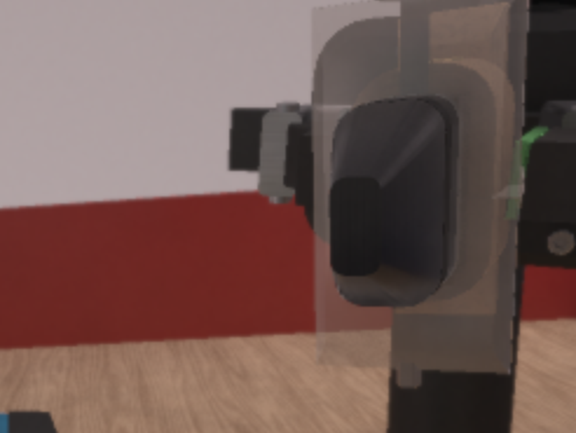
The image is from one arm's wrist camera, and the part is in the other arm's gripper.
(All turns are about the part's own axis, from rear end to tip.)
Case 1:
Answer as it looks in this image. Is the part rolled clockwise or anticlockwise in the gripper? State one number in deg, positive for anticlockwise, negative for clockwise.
6

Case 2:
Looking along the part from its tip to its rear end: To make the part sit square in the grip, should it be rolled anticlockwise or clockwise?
Clockwise

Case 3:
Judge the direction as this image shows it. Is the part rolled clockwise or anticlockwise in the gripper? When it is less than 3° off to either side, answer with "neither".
Anticlockwise

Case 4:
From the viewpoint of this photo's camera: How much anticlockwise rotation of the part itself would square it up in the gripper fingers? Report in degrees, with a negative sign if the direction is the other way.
-6
